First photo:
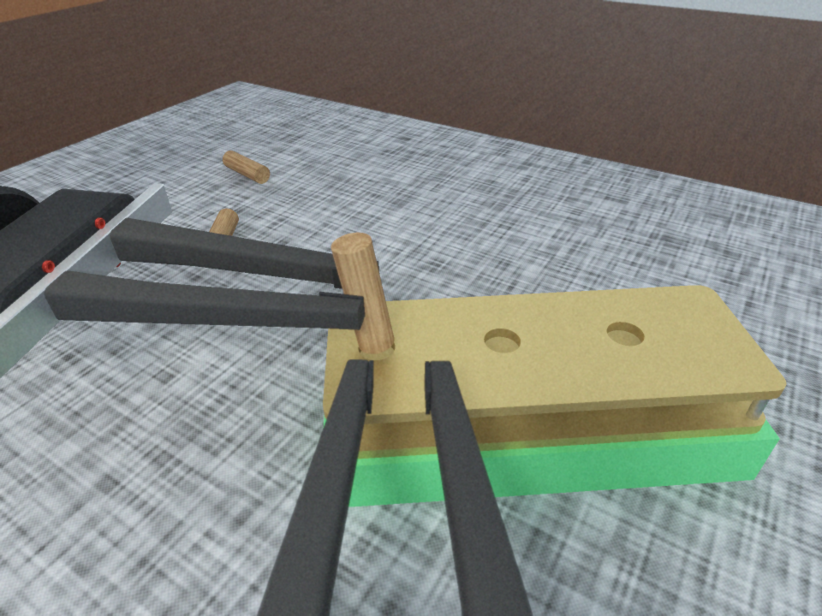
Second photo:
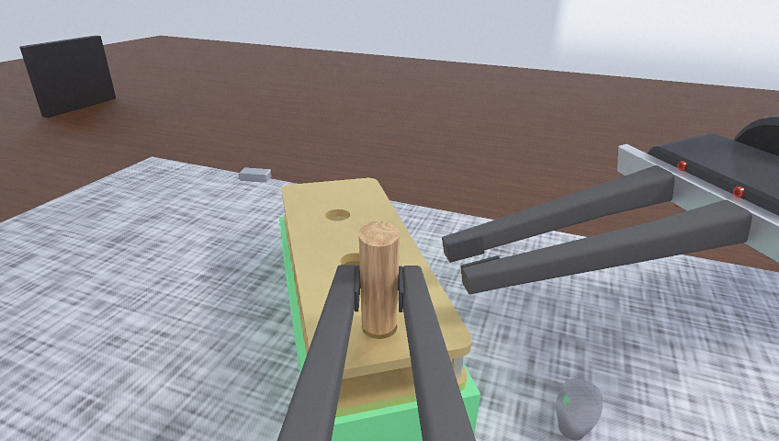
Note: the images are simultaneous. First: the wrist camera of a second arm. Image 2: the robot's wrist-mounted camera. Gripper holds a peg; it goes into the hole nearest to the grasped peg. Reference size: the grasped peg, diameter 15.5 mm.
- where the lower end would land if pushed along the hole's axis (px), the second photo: (379, 326)
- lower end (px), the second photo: (379, 320)
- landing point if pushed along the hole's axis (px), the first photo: (376, 347)
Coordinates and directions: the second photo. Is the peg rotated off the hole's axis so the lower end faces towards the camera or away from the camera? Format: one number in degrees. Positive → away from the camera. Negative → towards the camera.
8
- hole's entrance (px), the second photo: (379, 326)
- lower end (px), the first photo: (376, 341)
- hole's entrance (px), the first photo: (376, 347)
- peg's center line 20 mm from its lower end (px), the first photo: (366, 304)
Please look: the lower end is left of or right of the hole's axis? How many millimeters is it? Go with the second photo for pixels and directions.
0.1 mm left
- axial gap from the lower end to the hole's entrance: 3.3 mm
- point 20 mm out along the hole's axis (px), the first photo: (374, 311)
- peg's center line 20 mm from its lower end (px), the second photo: (379, 288)
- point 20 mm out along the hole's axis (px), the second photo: (379, 289)
